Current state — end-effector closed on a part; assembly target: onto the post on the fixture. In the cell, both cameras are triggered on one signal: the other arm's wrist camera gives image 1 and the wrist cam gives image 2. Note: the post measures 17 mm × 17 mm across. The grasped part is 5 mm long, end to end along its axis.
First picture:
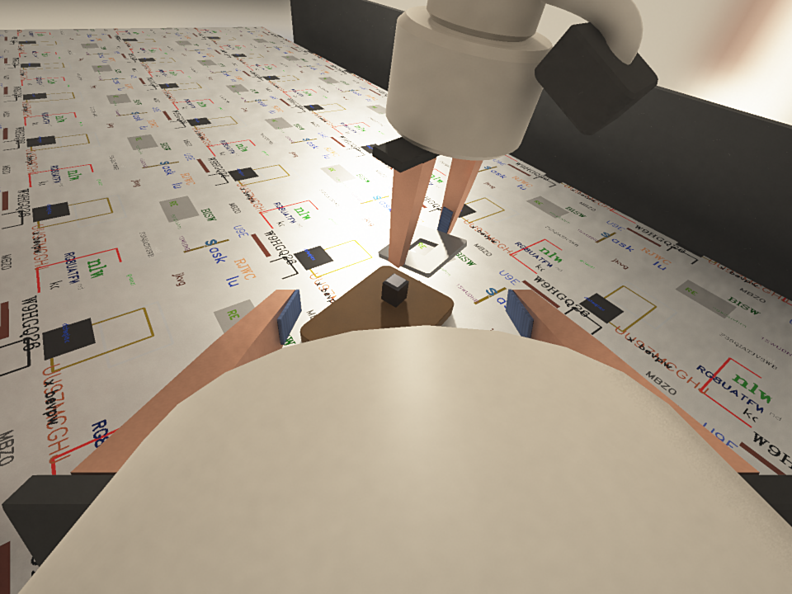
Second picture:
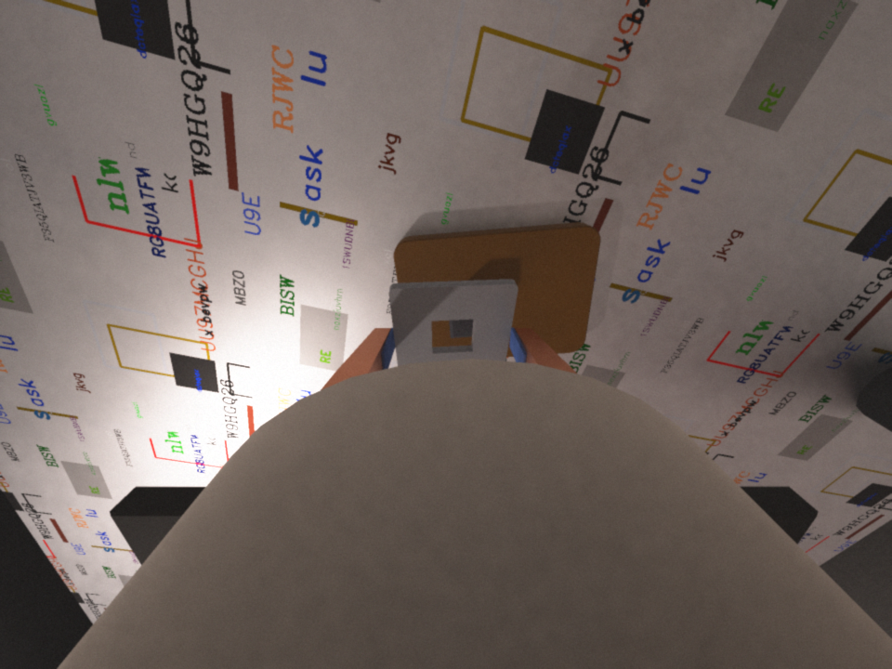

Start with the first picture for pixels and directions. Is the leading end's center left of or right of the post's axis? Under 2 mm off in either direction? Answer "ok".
Right

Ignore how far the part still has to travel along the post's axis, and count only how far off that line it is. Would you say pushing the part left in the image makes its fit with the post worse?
No

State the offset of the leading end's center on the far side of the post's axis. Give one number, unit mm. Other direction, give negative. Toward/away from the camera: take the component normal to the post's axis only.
-3.5

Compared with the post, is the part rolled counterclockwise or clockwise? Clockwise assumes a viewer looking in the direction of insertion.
Clockwise

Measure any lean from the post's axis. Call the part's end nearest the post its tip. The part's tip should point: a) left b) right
a

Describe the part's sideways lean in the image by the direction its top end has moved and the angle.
Left, 11.3°

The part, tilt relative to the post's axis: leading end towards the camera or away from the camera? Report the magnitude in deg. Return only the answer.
1.8° towards
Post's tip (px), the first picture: (396, 280)
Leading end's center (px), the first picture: (422, 251)
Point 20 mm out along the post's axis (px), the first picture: (398, 262)
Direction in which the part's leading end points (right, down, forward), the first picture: [0.11, 0.75, 0.65]
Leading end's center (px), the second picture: (452, 330)
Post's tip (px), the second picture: (463, 326)
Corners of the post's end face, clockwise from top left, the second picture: (452, 317), (474, 315), (475, 335), (453, 336)
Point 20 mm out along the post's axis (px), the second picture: (465, 343)
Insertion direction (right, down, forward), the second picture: [0.00, -0.48, 0.87]
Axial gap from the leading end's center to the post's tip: 37.9 mm
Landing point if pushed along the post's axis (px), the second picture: (451, 298)
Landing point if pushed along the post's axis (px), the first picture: (416, 285)

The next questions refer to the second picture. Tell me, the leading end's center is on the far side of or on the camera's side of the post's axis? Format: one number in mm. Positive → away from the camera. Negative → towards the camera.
-18.1
